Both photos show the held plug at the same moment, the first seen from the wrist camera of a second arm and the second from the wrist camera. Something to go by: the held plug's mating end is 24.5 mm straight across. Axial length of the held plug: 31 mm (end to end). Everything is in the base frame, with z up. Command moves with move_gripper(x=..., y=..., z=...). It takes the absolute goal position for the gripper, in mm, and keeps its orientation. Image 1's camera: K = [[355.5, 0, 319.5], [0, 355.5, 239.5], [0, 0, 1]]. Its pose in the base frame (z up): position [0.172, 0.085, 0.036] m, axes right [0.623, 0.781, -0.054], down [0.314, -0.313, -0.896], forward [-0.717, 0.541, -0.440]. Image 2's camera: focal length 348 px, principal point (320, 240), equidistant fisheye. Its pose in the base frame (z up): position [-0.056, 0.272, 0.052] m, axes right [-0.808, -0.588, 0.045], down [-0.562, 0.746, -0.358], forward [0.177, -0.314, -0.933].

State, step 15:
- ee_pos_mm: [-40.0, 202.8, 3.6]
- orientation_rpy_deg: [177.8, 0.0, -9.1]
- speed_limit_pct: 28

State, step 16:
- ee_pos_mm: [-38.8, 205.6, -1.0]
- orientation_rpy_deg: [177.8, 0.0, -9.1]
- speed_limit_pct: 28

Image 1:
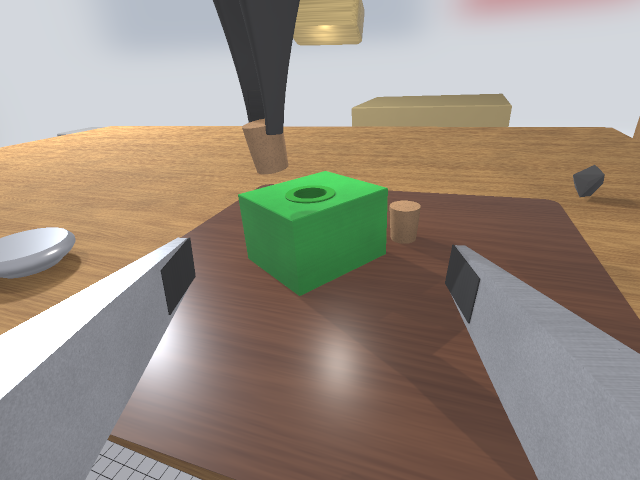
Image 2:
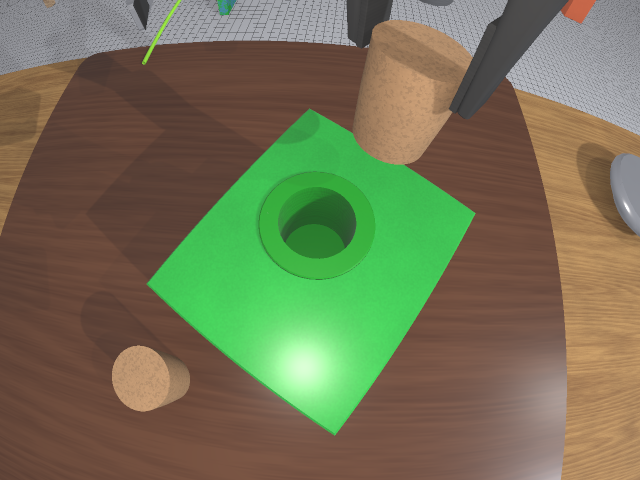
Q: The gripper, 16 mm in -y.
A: move_gripper(x=-38.8, y=189.6, z=-1.0)
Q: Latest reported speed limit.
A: 28%
